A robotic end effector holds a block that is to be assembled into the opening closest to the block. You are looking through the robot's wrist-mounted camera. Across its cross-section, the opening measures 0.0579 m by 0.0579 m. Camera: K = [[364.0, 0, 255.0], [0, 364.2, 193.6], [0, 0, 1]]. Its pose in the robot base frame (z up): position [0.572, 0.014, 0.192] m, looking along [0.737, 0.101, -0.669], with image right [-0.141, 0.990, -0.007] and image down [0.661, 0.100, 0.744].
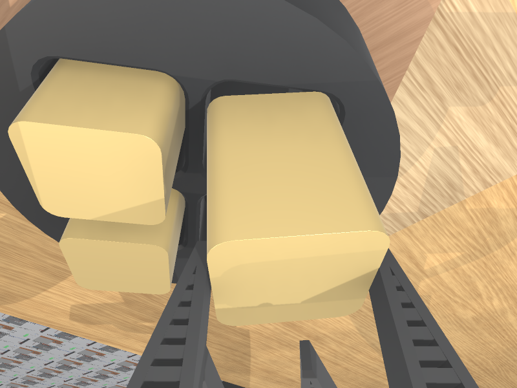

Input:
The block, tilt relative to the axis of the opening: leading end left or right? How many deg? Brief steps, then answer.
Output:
Leading end at [268, 144]
50 mm back along its center line: [285, 234]
If it were straight, that would be at [270, 238]
The difference has a component of 14.2 px right
At about 2.86 px/mm, that's 14.2 / 2.86 = 5.0 mm
Its rear end leans asin(5.0 / 50) = 6° that way, so its leading end points left
Answer: Left, 6 deg

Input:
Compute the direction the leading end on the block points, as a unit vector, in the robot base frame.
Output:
[0.04, -0.09, -0.99]

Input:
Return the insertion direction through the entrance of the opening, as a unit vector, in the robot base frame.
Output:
[0.00, 0.00, -1.00]

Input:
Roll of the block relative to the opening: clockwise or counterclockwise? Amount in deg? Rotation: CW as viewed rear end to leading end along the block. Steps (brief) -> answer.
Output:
Across its leading end, its midline runs from [210, 148] to [325, 141]
Matched to the opening, that would run from [210, 141] to [323, 147]
So it's rolled about 8° counterclockwise
Answer: Counterclockwise, 8 deg

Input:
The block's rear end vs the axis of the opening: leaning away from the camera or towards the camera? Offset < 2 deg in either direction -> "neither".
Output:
neither

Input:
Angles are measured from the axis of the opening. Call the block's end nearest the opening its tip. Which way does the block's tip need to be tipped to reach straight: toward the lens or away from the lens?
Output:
Toward the lens, by 2°.

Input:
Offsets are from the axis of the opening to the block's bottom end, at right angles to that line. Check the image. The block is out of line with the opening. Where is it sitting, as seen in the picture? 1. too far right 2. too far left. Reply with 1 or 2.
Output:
1

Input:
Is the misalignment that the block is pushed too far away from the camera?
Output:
No

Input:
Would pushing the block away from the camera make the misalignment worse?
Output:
No
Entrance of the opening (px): [266, 144]
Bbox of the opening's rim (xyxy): [201, 80, 347, 192]
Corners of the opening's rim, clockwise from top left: [206, 80], [347, 98], [311, 192], [201, 181]
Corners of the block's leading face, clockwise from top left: [205, 96], [334, 90], [317, 182], [215, 189]
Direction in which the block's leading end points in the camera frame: [-0.09, -0.72, 0.69]
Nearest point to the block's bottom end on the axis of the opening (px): [266, 152]
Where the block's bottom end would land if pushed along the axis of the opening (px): [268, 137]
